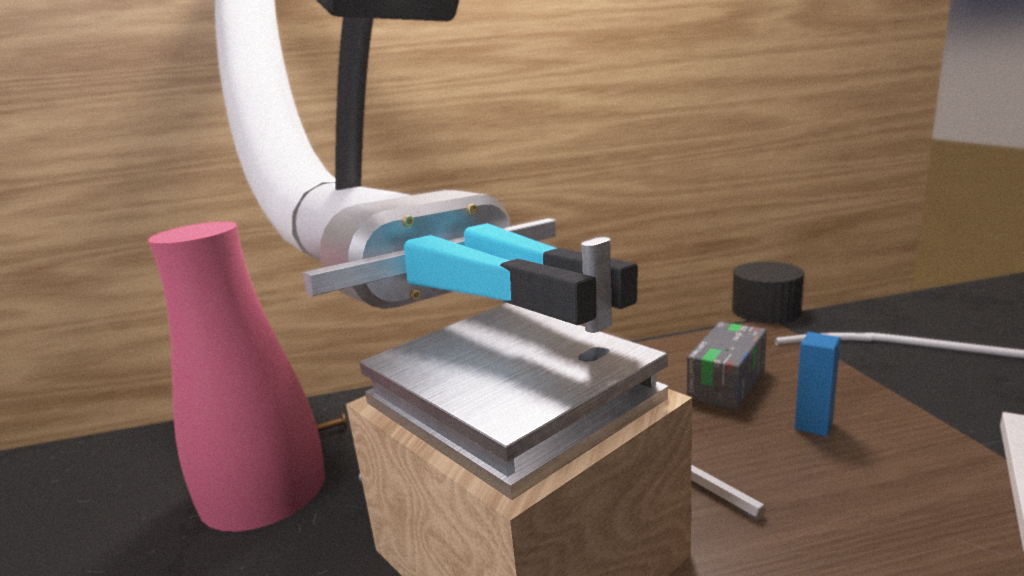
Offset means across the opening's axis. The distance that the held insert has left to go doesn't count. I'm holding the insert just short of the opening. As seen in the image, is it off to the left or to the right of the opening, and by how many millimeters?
To the right, 2 mm

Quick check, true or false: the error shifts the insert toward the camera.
True

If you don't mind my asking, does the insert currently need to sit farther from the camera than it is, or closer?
farther
